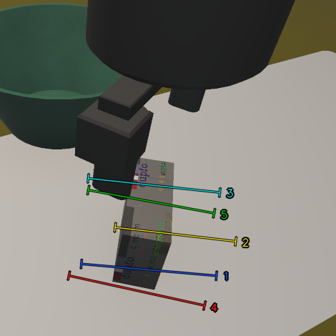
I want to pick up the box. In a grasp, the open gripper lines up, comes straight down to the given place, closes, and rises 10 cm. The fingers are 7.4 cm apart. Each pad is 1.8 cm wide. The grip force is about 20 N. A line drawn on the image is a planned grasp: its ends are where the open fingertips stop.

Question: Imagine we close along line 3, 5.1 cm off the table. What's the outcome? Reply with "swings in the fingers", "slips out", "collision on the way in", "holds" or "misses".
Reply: misses
